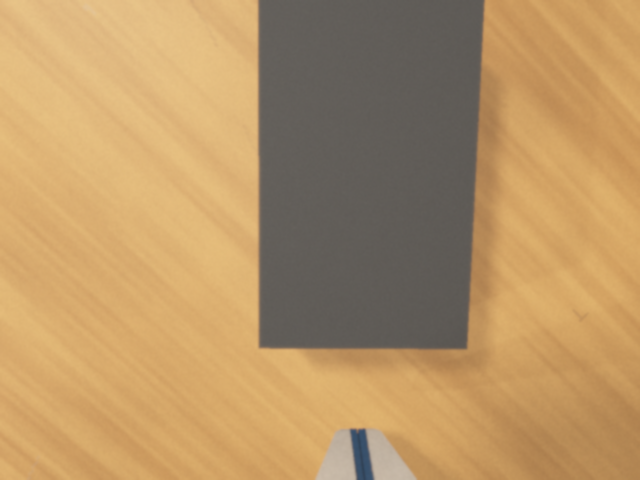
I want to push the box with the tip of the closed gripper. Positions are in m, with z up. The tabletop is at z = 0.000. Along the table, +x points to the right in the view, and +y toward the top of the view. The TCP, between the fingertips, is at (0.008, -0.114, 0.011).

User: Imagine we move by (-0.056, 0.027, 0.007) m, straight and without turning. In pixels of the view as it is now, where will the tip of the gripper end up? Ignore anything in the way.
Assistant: (73, 325)

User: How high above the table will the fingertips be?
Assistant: 0.018 m

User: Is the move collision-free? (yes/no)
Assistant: yes
